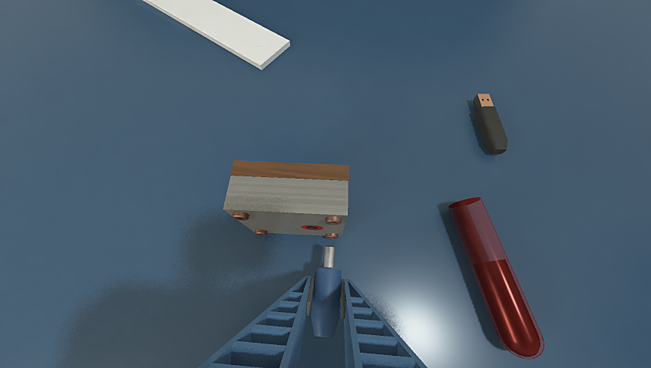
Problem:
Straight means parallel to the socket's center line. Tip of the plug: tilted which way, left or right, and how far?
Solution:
1.7° to the right

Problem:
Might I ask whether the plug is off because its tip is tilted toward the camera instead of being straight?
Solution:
No

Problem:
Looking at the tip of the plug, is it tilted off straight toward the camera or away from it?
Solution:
Away

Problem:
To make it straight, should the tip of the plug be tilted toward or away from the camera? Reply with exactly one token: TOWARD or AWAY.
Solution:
TOWARD

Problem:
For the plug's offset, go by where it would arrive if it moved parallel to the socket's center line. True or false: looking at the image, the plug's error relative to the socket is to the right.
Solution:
True
